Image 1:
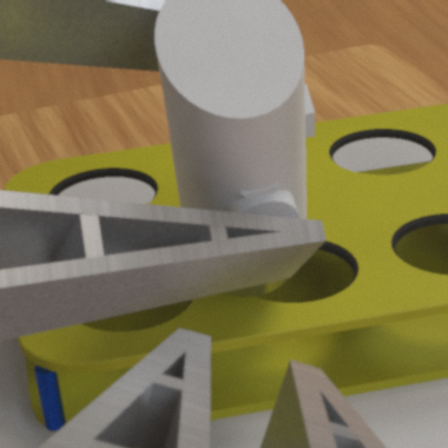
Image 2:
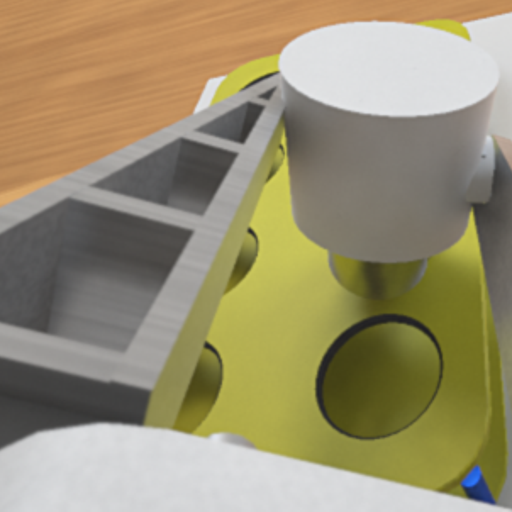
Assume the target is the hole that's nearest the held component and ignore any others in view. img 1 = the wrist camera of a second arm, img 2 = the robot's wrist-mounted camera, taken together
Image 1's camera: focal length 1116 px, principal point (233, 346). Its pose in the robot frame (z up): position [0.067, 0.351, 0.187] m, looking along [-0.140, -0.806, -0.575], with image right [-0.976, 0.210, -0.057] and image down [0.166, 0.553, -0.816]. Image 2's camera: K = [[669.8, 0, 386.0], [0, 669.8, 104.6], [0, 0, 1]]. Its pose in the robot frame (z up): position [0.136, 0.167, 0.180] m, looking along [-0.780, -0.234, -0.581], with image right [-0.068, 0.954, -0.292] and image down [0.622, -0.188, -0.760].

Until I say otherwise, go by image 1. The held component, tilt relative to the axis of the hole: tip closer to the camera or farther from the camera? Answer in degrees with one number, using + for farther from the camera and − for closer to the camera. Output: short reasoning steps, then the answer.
If it were straight, the held component would be seen about 59° from end-on
It's seen about 39° from end-on
Its rear end leans 59 - 39 = 20° closer to the camera, so its tip points farther from the camera
Answer: 20

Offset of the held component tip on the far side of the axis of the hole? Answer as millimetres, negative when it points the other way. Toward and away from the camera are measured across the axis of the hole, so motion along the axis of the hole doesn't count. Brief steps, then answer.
Image 1: tip at (246, 256), hole at (295, 268)
Image 2: tip at (377, 257), hole at (389, 235)
Let g be the gap along the axis, d the offset away from image 1's camera, and s the offset to the right in image 1
s ≈ -12.0 mm
In image 1 it looks 3.5 mm out along the axis: 0.85 g + 0.52 d + 0.01 s = 3.5
In image 2 it looks -5.4 mm across the axis (right is positive): -0.82 d + 0.57 s = -5.4
Solving: g = 5.3 mm, d = -1.8 mm
Answer: -1.8

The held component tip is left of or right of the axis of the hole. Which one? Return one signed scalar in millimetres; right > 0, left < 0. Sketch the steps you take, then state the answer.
Tip at (246, 256), hole at (295, 268)
Gap along the axis ≈ 5.3 mm
Pushed straight in, it lands at (247, 274)
Its miss has a component of 47.6 px left
Scale that way ≈ 3.97 px/mm
Offset = 47.6 / 3.97 = 12.0 mm
Answer: -12.0
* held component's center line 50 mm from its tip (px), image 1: (234, 107)
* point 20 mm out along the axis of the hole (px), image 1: (293, 198)
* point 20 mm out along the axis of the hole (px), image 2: (368, 187)
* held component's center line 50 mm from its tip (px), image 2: (385, 127)
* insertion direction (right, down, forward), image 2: [0.29, 0.76, 0.58]
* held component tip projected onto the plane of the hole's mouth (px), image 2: (383, 269)

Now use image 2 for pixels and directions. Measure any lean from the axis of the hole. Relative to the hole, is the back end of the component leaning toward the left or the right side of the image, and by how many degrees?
Toward the right side, 16 degrees
